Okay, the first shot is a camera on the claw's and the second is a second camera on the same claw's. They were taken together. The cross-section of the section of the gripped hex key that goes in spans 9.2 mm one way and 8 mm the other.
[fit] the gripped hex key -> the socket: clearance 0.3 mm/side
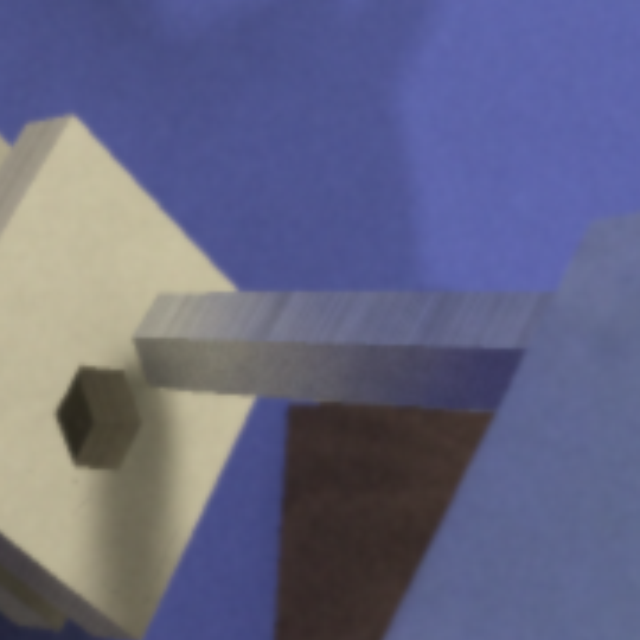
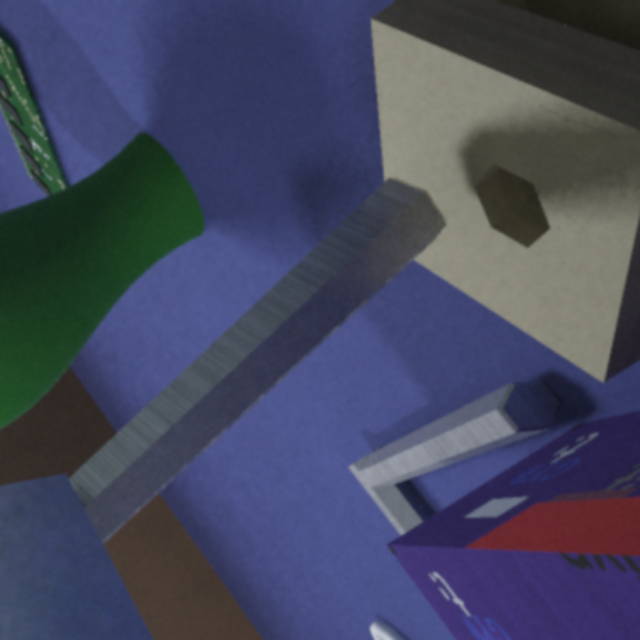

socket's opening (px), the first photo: (99, 418)
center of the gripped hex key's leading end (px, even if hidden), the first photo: (172, 342)
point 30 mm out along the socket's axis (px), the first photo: (367, 419)
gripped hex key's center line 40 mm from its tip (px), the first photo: (514, 354)
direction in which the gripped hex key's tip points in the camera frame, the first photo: [-0.72, -0.02, 0.69]
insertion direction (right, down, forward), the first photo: [-0.81, 0.03, 0.58]
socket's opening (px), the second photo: (510, 206)
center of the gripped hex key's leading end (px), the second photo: (415, 206)
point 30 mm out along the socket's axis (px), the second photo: (255, 381)
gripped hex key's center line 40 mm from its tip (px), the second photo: (140, 461)
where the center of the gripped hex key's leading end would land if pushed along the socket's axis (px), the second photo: (455, 178)
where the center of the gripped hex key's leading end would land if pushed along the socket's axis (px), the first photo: (134, 344)

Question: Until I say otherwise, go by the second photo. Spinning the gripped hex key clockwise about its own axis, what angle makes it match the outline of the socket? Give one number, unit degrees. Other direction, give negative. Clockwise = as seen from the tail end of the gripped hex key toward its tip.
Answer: 0

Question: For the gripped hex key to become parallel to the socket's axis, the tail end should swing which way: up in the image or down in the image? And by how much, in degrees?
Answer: up, 9°

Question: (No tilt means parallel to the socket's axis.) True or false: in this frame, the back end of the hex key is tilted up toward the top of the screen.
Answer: False

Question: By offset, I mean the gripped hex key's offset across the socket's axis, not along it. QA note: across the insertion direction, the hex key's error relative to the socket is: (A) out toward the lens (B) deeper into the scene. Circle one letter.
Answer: B

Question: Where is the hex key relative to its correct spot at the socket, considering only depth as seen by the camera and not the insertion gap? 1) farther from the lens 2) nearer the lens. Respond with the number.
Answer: 1
